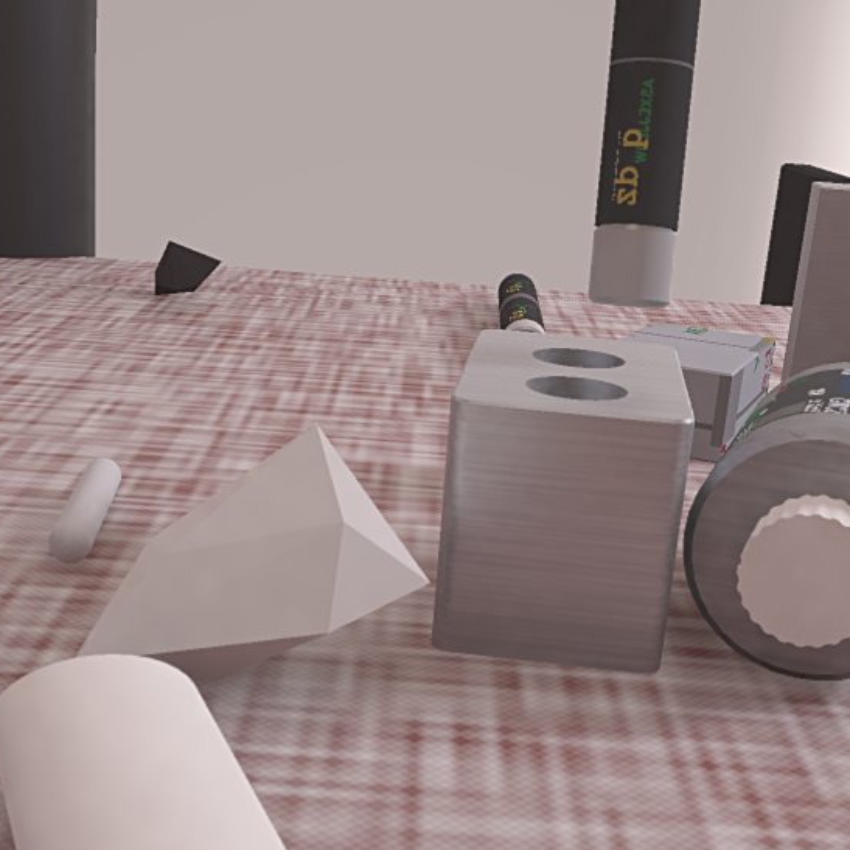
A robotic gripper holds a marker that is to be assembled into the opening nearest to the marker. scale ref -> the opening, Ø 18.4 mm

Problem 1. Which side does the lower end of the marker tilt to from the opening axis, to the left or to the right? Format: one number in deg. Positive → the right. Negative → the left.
+1.1
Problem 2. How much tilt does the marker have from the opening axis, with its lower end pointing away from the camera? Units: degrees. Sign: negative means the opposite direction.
-11.3
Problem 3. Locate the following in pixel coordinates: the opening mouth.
[578, 358]
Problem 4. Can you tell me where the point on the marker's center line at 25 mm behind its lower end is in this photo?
[641, 172]
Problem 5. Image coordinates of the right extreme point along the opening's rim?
[625, 362]
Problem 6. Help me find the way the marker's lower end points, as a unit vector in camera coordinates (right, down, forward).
[-0.08, 0.99, 0.15]
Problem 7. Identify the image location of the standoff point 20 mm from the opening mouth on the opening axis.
[589, 255]
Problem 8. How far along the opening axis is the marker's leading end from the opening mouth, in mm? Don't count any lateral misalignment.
11 mm
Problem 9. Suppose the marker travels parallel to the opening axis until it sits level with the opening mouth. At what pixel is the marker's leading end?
[621, 361]
